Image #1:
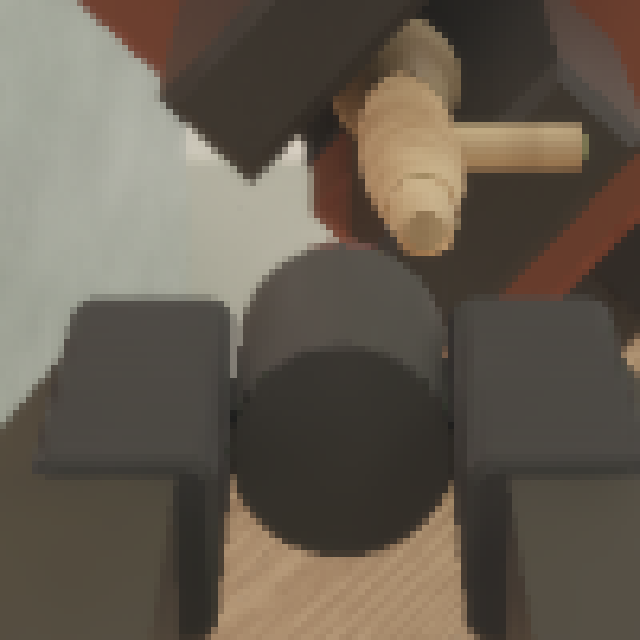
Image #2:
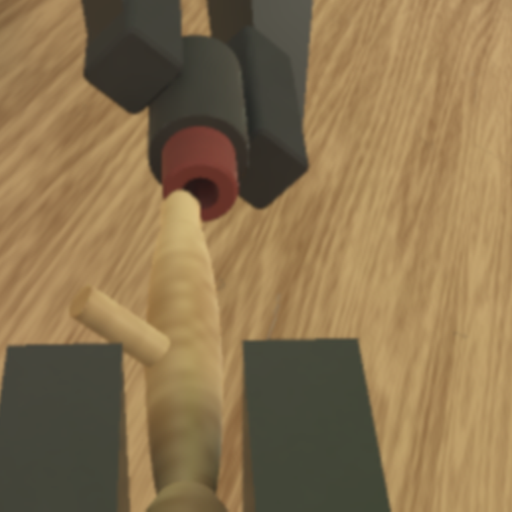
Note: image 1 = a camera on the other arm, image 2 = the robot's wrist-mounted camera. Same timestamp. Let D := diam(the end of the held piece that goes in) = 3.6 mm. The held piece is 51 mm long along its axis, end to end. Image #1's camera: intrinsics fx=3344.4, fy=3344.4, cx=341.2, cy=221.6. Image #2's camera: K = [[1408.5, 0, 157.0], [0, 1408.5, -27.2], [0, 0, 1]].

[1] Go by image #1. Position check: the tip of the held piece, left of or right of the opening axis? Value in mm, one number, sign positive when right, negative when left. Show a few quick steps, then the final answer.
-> Tip at [425, 230], opening at [341, 306]
Gap along the axis ≈ 7.9 mm
Pushed straight in, it lands at [429, 269]
Its miss has a component of 89.3 px right
Scale that way ≈ 18.55 px/mm
Offset = 89.3 / 18.55 = 4.8 mm
So: 4.8
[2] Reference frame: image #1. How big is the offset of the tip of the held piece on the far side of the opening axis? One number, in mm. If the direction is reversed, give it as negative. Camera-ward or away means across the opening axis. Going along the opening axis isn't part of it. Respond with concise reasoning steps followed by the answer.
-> Image #1: tip at [425, 230], opening at [341, 306]
Image #2: tip at [180, 200], opening at [200, 193]
Let g be the gap along the axis, d the offset away from image #1's camera, and s the offset to the right in image #1
s ≈ 4.8 mm
In image #1 it looks 4.2 mm out along the axis: 0.29 g - 0.96 d + 0.04 s = 4.2
In image #2 it looks 0.6 mm out along the axis: 0.57 g + 0.56 d - 0.6 s = 0.6
Solving: g = 7.9 mm, d = -1.8 mm
So: -1.8
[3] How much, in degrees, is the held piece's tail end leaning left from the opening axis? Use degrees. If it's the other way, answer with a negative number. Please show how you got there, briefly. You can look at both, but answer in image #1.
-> Tip at [425, 230]
50 mm back along its center line: [391, 63]
If it were straight, that would be at [408, 42]
The difference has a component of 18.4 px left
At about 14.17 px/mm, that's 18.4 / 14.17 = 1.3 mm
Its tail end leans asin(1.3 / 50) = 1° that way, so its tip points right
So: 1
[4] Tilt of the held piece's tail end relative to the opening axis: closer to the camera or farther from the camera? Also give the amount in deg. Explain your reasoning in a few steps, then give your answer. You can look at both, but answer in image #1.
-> Tip at [425, 230]
50 mm back along its center line: [391, 63]
If it were straight, that would be at [408, 42]
The difference has a component of 20.0 px farther from the camera
At about 13.85 px/mm, that's 20.0 / 13.85 = 1.4 mm
Its tail end leans asin(1.4 / 50) = 2° that way, so its tip points closer to the camera
So: 2° farther
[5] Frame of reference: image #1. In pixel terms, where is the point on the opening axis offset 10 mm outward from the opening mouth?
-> [341, 256]
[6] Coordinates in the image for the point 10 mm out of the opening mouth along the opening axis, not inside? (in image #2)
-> [203, 254]
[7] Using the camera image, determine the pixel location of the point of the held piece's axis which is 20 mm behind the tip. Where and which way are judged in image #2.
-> [183, 350]
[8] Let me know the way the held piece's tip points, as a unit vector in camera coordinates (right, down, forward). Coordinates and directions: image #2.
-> [0.00, -0.47, 0.88]
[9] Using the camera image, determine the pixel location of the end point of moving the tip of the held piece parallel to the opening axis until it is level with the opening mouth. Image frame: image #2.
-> [179, 154]
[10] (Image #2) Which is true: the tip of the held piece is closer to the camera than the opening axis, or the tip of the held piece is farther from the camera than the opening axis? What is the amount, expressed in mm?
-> 4.8 mm closer
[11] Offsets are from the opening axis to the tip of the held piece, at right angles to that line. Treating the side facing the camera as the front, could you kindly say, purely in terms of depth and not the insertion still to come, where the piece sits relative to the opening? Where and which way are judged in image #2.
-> In front of it
